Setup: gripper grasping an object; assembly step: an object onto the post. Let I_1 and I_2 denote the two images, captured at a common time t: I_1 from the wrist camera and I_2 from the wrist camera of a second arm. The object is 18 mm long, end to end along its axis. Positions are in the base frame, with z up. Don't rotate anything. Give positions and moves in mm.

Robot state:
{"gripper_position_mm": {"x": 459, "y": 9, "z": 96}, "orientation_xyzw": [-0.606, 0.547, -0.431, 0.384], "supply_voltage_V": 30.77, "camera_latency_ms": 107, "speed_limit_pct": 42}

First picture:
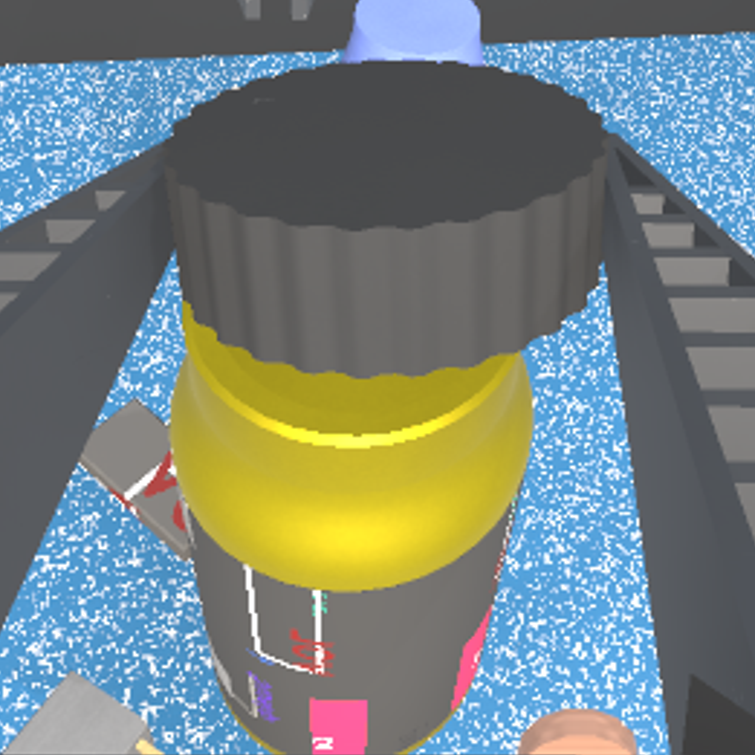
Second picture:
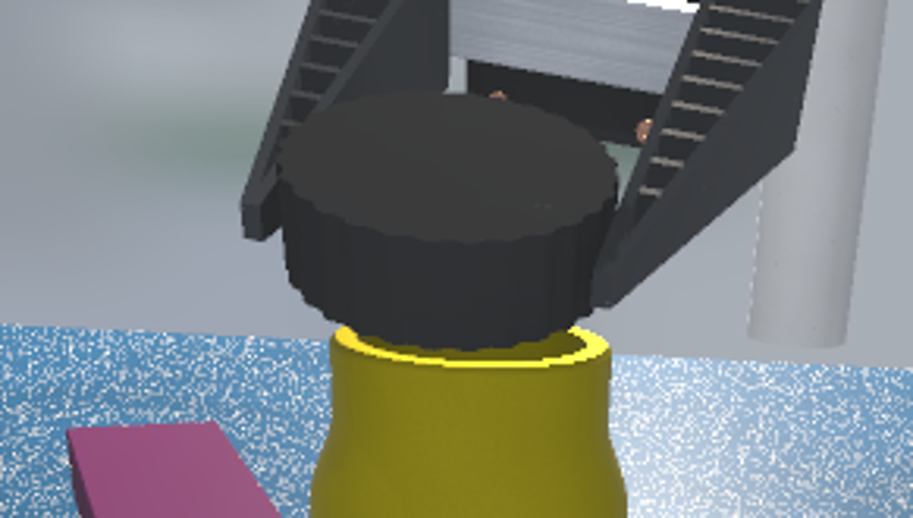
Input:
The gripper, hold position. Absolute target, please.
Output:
{"x": 459, "y": 9, "z": 96}
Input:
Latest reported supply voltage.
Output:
30.77 V
